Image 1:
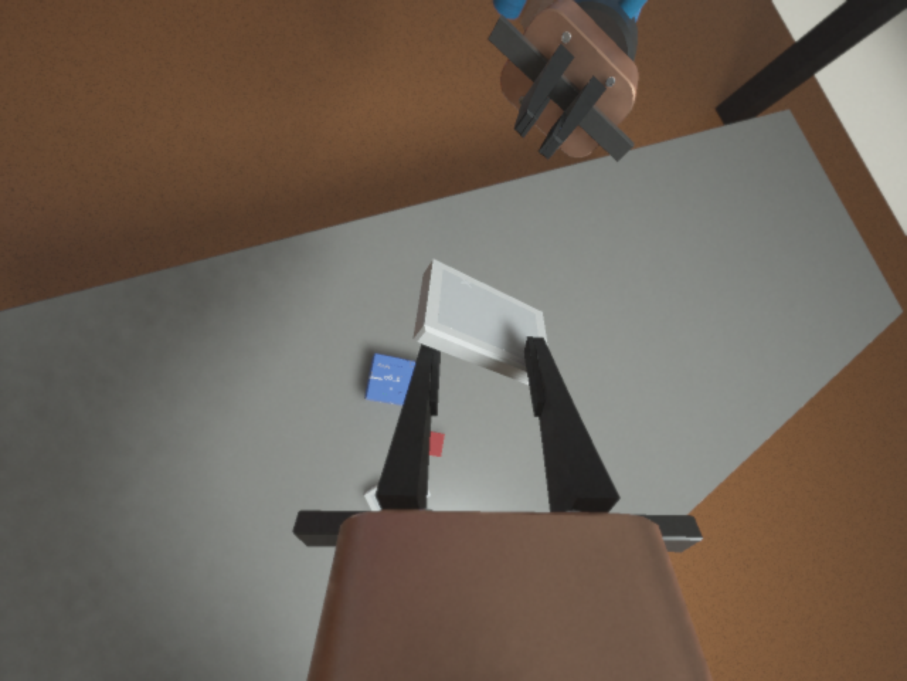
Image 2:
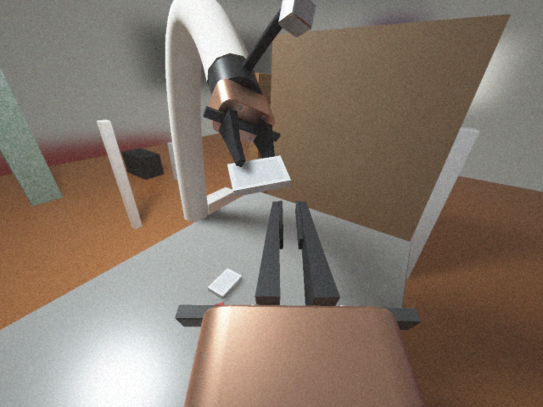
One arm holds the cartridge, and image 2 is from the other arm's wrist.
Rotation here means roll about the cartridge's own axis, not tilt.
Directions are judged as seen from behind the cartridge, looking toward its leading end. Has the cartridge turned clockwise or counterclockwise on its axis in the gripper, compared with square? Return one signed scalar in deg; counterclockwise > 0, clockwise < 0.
-31

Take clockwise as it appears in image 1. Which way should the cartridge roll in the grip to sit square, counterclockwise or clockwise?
counterclockwise

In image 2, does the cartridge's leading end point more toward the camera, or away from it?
toward
